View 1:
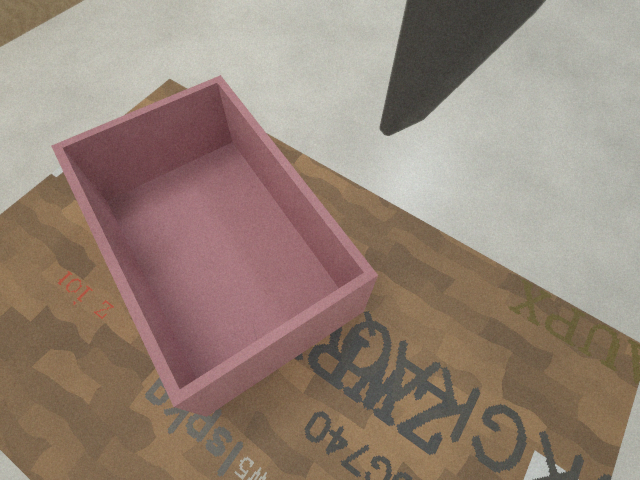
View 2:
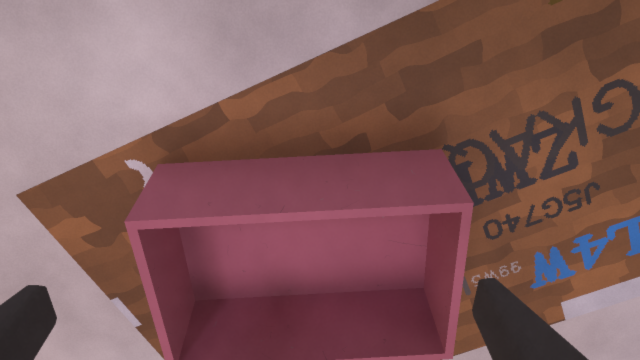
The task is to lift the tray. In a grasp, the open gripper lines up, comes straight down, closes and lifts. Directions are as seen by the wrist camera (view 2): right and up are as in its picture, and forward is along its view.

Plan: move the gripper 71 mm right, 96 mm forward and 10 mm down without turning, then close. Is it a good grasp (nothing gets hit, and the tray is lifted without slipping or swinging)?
Yes.

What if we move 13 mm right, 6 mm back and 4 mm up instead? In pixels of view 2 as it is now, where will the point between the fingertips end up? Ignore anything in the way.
(318, 290)

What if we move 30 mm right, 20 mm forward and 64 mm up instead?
(374, 69)

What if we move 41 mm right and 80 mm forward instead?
(383, 251)

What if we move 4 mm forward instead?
(268, 295)

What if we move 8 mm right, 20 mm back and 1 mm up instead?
(294, 316)

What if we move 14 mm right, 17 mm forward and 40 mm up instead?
(322, 148)
